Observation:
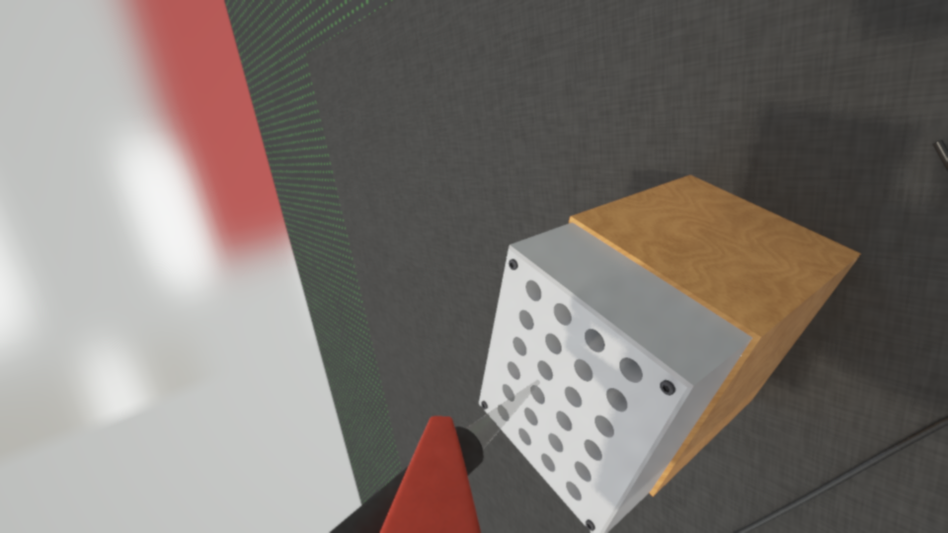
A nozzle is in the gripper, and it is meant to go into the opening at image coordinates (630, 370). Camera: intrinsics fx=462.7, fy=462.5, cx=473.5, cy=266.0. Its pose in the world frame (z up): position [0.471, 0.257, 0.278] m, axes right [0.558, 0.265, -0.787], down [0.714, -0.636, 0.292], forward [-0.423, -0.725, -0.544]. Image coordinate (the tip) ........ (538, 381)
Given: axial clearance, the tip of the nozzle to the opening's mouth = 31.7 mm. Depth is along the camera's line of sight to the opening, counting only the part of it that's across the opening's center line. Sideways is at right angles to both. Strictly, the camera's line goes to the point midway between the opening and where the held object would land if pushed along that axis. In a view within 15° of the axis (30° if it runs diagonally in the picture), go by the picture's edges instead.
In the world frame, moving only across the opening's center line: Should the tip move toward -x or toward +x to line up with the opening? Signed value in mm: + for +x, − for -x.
12.1

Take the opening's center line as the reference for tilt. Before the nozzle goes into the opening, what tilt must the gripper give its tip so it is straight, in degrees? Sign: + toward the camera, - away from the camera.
+7°

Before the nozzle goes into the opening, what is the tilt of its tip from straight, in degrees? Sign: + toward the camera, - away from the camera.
-7°

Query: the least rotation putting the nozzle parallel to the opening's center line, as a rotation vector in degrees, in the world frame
[6, -9, 0]

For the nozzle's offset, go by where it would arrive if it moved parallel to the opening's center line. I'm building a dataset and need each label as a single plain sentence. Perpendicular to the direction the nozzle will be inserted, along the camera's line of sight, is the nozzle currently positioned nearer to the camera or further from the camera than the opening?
It is positioned further from the camera.

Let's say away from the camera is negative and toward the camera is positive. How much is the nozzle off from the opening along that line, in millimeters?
-2.0 mm

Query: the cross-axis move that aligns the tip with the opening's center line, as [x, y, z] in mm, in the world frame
[12.1, 0.2, 0.0]

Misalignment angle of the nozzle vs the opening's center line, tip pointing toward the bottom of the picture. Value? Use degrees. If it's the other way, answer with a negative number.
-8

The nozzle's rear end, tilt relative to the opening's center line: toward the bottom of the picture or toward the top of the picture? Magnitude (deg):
Down, 8°

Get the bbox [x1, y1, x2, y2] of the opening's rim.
[619, 357, 642, 382]

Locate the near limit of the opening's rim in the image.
(639, 365)

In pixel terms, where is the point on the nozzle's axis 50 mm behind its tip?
(414, 493)

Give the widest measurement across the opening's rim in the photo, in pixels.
29 px

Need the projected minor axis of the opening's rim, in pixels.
19 px

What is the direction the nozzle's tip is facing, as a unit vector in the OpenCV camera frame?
[0.65, -0.33, 0.68]

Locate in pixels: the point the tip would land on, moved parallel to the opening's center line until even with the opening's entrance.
(605, 341)
